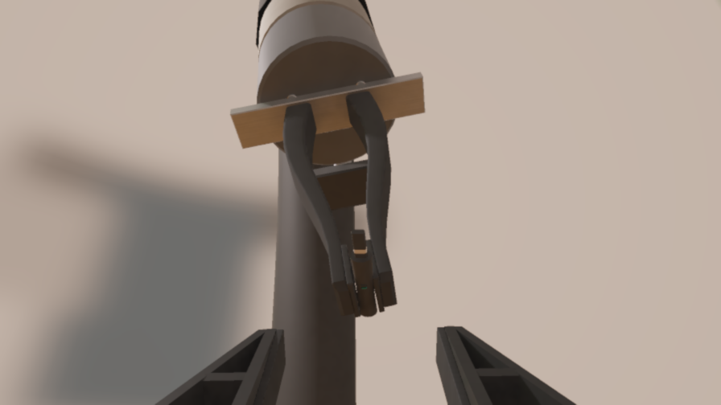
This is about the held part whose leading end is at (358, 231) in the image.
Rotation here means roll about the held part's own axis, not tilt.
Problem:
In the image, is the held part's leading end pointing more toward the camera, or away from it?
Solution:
Toward
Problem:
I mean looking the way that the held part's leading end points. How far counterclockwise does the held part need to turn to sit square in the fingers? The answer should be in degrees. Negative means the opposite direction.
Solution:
-11
